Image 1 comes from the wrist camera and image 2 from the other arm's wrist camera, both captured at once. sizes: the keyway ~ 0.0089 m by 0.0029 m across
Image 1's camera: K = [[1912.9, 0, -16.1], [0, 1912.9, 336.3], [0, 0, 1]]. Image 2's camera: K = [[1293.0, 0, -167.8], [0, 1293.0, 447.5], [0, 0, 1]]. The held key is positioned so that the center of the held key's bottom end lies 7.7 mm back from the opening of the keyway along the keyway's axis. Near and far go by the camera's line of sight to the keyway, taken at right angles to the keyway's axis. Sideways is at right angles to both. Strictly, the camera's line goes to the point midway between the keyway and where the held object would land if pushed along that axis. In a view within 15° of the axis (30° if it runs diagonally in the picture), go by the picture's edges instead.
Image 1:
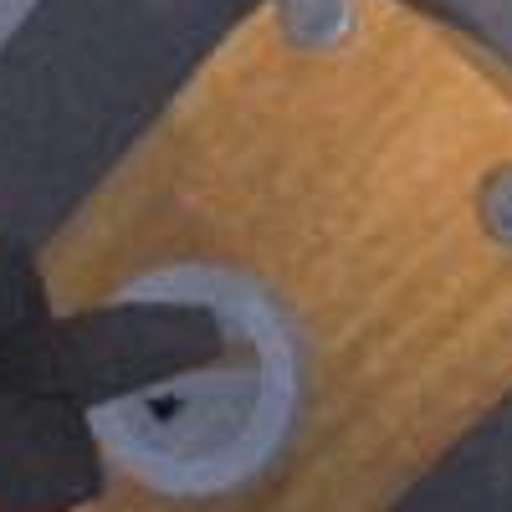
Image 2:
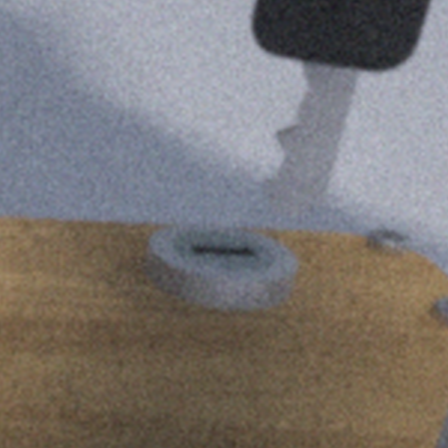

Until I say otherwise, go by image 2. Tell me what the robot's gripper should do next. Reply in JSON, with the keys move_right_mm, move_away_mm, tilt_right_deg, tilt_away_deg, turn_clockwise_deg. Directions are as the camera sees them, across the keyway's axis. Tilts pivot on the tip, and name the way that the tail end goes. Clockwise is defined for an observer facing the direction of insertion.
{"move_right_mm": -7.2, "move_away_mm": 2.1, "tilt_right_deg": 0, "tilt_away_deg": 0, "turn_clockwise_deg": -25}
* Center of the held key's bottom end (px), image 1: (228, 370)
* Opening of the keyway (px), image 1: (185, 379)
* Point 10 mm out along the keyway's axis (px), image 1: (135, 381)
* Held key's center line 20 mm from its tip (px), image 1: (121, 373)
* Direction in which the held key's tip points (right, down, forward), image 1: [0.51, 0.00, 0.86]
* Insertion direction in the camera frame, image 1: [0.51, 0.00, 0.86]
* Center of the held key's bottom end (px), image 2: (287, 213)
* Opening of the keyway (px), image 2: (223, 251)
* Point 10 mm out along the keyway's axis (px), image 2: (238, 183)
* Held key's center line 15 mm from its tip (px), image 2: (315, 103)
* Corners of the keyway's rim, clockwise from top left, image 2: (189, 245), (251, 248), (257, 256), (194, 253)
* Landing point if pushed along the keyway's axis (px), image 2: (274, 266)
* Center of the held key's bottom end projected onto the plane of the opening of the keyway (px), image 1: (264, 369)

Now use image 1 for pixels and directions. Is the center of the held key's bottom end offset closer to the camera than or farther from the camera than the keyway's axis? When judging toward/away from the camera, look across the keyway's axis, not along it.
Closer
